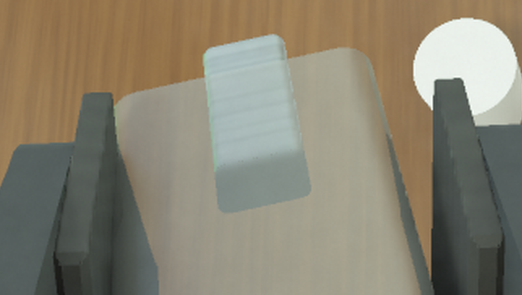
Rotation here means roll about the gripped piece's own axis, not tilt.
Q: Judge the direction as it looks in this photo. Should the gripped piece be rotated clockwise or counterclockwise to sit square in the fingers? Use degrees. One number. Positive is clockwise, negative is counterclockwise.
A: +9.2
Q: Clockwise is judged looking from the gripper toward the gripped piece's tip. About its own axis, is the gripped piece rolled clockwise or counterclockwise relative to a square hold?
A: Counterclockwise
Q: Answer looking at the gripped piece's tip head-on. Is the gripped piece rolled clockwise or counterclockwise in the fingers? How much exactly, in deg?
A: Clockwise, 9.2 degrees
